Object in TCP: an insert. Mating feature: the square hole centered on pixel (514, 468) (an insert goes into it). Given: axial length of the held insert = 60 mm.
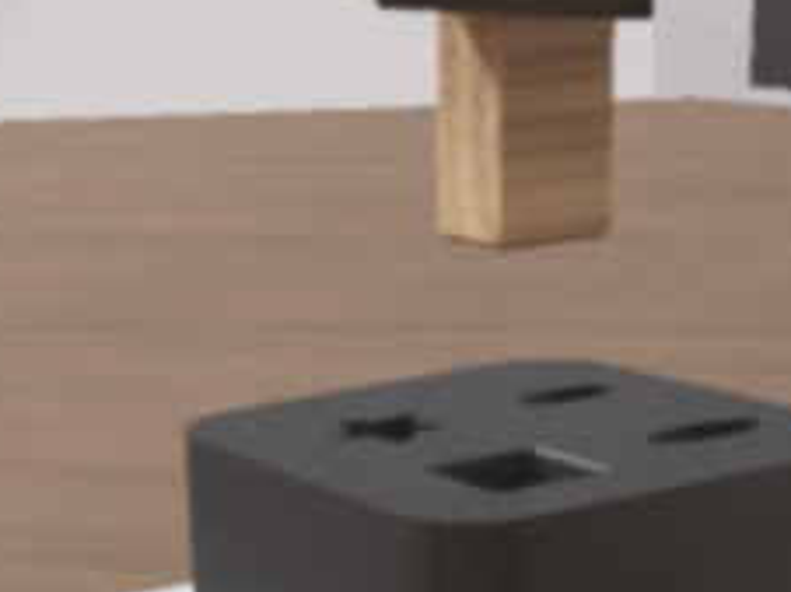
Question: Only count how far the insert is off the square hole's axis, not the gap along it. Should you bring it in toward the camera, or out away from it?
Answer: Out away from it
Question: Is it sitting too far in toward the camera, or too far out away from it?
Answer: Too far in toward the camera
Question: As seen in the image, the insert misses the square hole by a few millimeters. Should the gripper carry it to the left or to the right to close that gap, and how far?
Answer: To the left, 0.7 mm
